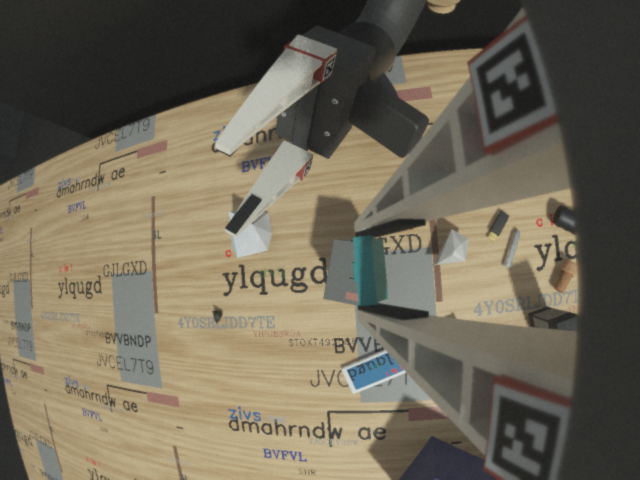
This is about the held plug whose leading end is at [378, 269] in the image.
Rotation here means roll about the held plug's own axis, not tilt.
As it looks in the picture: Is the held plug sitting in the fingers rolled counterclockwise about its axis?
Yes

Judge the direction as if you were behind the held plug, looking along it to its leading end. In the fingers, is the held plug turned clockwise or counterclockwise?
Counterclockwise

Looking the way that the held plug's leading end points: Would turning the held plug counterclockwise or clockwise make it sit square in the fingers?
Clockwise

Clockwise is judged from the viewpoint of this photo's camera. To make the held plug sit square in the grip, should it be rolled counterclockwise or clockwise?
Clockwise
